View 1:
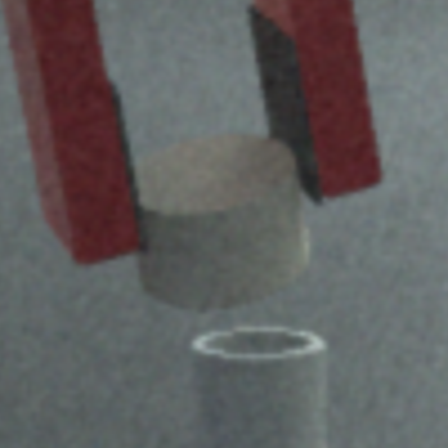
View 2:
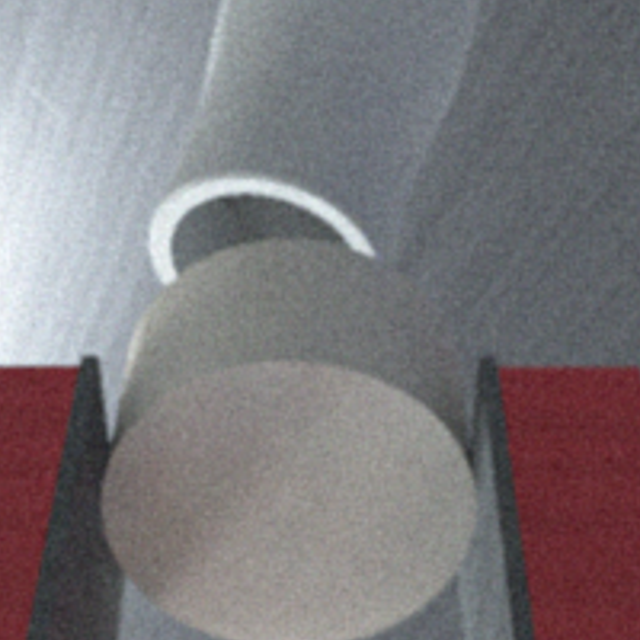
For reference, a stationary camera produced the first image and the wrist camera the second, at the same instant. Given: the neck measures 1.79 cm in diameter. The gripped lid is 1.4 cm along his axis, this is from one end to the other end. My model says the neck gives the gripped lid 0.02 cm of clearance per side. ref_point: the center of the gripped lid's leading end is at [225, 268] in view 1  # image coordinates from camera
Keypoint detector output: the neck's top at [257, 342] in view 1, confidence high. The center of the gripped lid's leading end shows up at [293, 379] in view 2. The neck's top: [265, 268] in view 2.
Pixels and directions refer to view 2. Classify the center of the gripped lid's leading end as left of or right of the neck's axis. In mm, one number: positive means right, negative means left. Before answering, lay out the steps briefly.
Leading end at [293, 379], neck at [265, 268]
Gap along the axis ≈ 10.2 mm
Pushed straight on, it lands at [324, 276]
Its miss has a component of 58.2 px right
Scale that way ≈ 13.64 px/mm
Offset = 58.2 / 13.64 = 4.3 mm
Answer: 4.3

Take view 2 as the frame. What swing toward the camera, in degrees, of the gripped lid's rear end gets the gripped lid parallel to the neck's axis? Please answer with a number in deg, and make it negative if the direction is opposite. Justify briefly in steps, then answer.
If it were straight, the gripped lid would be seen about 51° from end-on
It's seen about 35° from end-on
Its rear end leans 51 - 35 = 16° toward the camera, so its leading end points away from the camera
Answer: -16

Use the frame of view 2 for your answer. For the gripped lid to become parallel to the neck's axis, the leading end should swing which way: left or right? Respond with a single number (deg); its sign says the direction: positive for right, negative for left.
8
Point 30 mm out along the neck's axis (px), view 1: [256, 118]
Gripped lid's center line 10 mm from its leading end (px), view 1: [214, 201]
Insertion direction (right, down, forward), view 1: [0.00, 1.00, 0.03]
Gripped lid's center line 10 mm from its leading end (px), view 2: [290, 471]
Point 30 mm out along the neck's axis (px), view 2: [150, 613]
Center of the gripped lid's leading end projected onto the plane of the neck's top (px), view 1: [225, 345]

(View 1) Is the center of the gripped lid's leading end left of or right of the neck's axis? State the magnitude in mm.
Left, 4.2 mm

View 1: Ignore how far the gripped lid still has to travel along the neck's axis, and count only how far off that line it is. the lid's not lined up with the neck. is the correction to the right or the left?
to the right

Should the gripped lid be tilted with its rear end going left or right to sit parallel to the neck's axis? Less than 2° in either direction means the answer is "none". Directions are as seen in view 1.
Right

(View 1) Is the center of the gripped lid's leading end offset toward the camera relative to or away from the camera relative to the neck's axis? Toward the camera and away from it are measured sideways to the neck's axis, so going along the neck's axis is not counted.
Toward
